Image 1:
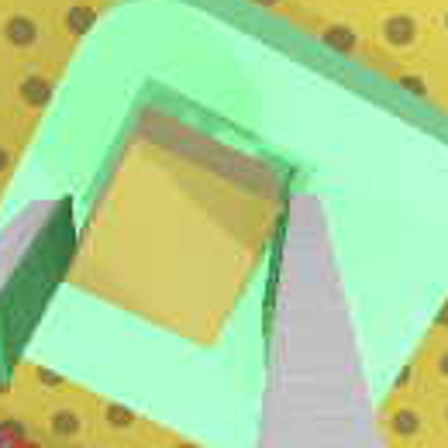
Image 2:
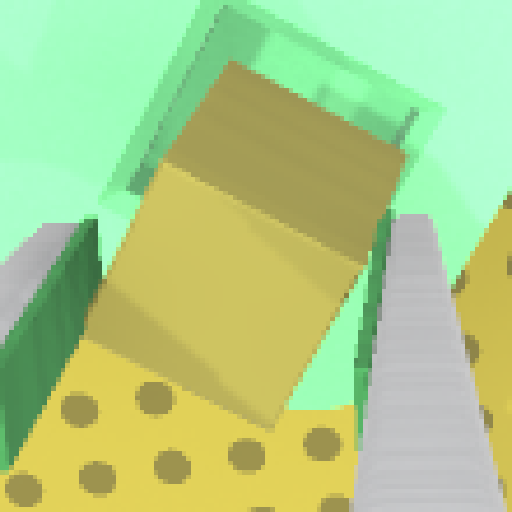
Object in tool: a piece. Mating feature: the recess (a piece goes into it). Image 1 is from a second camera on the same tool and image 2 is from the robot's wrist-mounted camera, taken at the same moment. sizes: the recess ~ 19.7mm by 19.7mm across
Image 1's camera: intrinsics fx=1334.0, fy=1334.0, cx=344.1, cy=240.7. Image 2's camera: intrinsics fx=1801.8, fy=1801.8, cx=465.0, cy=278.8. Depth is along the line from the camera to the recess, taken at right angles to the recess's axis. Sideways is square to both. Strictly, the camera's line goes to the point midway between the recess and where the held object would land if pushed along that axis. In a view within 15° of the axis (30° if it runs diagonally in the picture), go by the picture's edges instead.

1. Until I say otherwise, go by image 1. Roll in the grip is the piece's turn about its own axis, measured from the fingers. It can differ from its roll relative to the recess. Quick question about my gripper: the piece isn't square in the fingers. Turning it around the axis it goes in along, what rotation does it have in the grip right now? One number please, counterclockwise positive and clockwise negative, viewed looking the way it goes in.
-29°

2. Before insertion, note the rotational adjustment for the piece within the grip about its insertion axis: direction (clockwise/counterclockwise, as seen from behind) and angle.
Counterclockwise, 29°

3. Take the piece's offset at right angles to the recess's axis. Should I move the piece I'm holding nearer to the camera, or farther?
I should move it farther.

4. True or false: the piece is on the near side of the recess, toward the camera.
True

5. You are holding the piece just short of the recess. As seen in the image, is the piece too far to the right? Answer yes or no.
No

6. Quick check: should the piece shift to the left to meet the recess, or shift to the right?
It should shift to the right.

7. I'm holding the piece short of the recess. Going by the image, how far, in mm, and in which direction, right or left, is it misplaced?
1.6 mm, left

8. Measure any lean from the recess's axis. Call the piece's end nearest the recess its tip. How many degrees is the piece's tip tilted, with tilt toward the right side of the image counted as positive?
-4°

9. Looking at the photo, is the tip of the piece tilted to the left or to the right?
To the left.

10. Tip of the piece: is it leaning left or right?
Left.

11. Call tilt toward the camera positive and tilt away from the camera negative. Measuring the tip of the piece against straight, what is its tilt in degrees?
-8°

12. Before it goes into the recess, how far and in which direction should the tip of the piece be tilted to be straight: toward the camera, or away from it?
8° toward the camera
